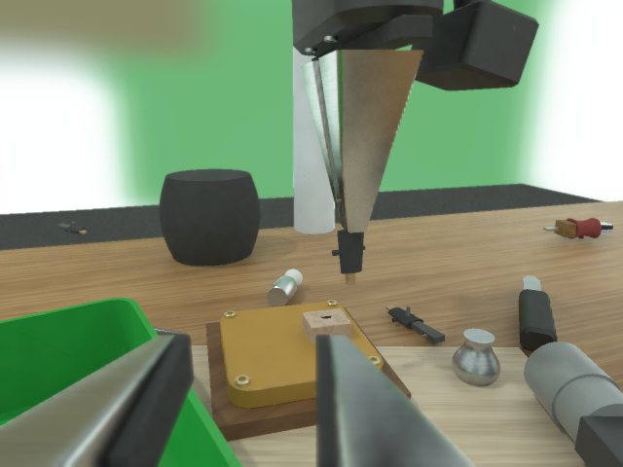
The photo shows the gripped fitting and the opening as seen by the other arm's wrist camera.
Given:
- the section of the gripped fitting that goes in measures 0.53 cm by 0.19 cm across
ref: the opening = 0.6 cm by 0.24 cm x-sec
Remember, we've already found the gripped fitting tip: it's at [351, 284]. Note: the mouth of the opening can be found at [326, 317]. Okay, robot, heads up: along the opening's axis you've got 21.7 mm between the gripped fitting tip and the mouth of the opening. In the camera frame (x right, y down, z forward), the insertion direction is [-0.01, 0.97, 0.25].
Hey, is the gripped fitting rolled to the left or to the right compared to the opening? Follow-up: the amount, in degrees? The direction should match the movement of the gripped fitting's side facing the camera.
Hard to tell from this view: somewhere between 19 degrees left and 21 degrees right. I'd look again from closer, or from another side.
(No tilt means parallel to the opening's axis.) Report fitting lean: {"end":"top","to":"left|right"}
{"end":"top","to":"left"}
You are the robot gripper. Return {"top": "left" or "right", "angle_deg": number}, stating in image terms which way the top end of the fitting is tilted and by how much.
{"top": "left", "angle_deg": 2}
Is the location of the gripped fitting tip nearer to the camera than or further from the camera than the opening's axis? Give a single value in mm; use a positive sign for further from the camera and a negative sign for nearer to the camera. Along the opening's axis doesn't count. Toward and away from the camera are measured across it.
-10.2
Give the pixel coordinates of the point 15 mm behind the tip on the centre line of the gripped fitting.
[351, 252]
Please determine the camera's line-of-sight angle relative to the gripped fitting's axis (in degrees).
69
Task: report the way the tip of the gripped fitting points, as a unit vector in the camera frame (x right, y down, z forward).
[0.03, 0.97, 0.23]
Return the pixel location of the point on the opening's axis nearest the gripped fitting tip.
[327, 275]
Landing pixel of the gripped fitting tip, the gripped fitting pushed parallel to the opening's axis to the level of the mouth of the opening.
[350, 328]
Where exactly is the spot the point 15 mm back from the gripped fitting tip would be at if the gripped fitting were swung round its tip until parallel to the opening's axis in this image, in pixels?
[352, 252]
